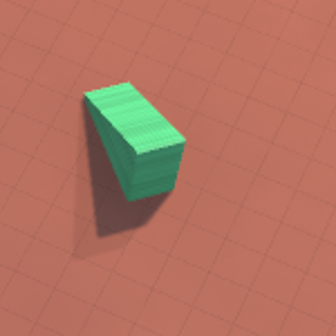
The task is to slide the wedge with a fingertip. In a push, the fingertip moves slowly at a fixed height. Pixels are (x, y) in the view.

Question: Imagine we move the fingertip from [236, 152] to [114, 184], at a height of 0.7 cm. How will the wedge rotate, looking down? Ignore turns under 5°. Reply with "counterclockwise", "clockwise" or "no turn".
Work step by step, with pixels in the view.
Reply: In the view, it goes mostly left.
The center of mass is at [137, 141]. Projected to the push's height, it's at [135, 149].
The push's line passes below the center of mass.
Pushing left, below the center of mass, turns it clockwise.
Answer: clockwise
